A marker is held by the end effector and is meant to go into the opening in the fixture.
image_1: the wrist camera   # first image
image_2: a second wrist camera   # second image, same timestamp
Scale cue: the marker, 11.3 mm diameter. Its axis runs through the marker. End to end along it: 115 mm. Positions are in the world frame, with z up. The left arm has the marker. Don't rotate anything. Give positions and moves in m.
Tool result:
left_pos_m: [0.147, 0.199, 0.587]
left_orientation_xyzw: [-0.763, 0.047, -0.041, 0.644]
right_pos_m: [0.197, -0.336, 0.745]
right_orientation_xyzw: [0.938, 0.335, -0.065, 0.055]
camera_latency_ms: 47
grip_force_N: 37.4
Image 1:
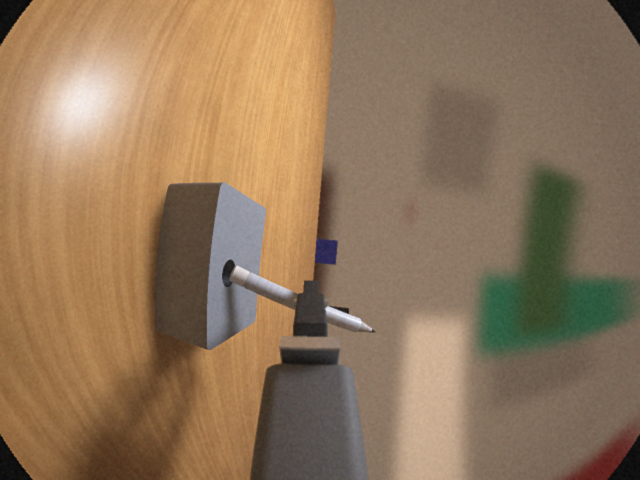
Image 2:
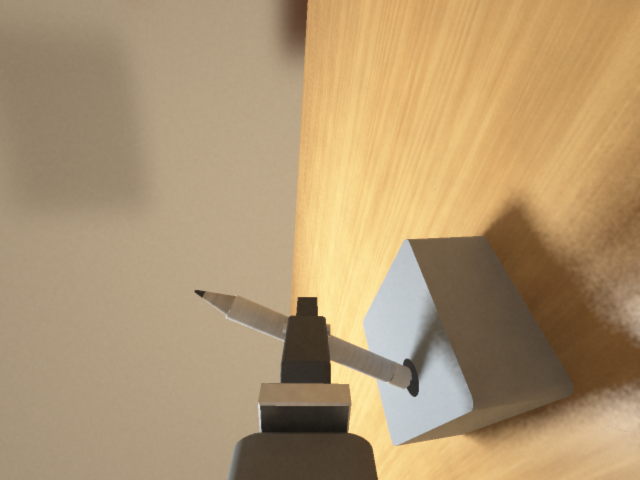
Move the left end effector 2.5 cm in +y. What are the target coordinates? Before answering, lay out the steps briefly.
Now at [0.147, 0.199, 0.587]
Move by [0.000, 0.025, 0.000]
x: 0.147 + 0.000 = 0.147
y: 0.199 + 0.025 = 0.224
z: 0.587 + 0.000 = 0.587
So: [0.147, 0.224, 0.587]
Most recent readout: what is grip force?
37.4 N
